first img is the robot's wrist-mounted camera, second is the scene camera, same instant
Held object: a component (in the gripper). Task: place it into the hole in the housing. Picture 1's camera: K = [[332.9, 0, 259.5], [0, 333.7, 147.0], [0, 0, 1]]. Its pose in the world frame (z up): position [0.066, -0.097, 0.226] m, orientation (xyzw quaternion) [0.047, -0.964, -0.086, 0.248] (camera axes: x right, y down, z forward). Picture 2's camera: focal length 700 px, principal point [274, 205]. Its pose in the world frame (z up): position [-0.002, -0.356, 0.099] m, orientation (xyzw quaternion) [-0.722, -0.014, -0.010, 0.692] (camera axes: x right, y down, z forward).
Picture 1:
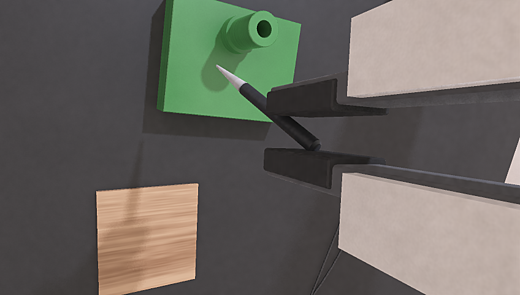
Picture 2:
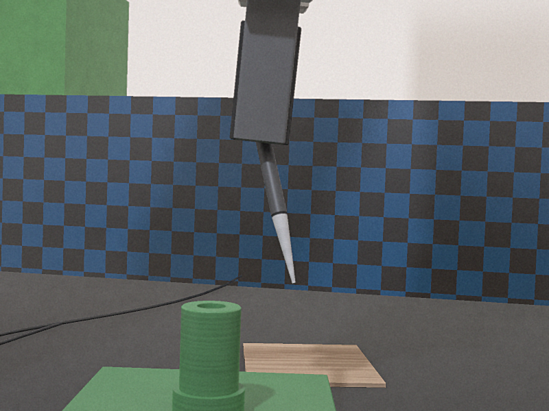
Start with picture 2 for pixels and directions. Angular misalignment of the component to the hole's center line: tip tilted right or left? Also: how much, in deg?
right, 13 degrees
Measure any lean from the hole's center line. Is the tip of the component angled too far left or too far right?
Too far right
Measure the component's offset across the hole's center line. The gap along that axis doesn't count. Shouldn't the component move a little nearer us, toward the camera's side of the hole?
Yes
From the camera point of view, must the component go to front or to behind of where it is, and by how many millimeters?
To front, 23.5 mm
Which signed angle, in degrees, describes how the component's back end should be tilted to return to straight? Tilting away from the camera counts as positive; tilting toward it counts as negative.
-23°
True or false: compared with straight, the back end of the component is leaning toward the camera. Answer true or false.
false
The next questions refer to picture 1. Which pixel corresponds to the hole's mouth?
[264, 29]
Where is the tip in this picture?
[216, 65]
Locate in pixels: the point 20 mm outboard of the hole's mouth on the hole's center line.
[283, 24]
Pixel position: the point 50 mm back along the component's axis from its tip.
[275, 114]
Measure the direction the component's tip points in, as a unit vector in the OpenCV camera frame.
[-0.57, -0.55, 0.61]
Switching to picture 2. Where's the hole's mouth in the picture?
[211, 305]
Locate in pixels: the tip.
[293, 283]
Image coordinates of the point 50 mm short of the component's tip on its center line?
[266, 156]
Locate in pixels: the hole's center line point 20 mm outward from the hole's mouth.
[213, 243]
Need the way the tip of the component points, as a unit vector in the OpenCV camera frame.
[0.19, 0.92, -0.34]
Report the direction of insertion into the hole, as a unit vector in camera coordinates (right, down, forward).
[-0.03, 1.00, 0.04]
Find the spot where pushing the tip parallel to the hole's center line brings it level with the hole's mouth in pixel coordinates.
[293, 295]
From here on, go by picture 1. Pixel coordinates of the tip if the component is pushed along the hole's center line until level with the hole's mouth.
[213, 65]
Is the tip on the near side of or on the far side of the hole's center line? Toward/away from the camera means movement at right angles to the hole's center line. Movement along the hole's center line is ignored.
near side
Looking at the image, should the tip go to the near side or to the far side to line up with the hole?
far side
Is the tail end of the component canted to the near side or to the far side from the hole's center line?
far side
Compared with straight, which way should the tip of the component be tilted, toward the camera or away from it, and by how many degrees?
Away from the camera, 6°
